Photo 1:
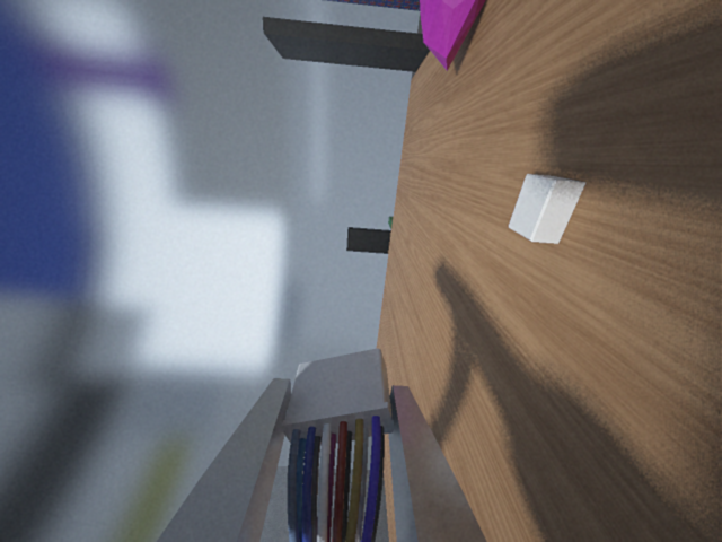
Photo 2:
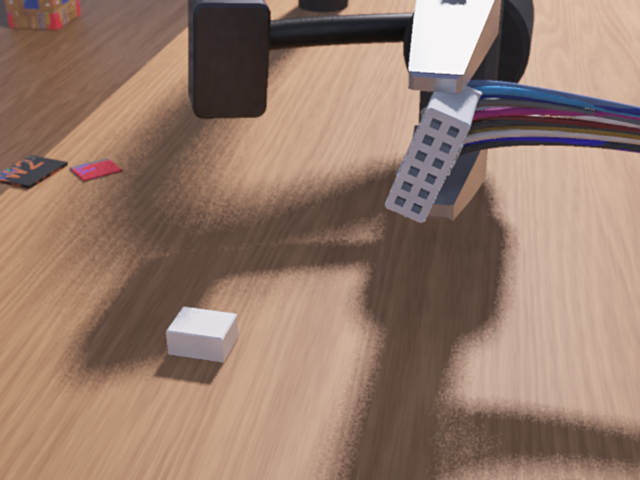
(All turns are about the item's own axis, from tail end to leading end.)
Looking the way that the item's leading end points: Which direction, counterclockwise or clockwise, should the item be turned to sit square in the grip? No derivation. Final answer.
clockwise
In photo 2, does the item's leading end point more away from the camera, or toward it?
toward
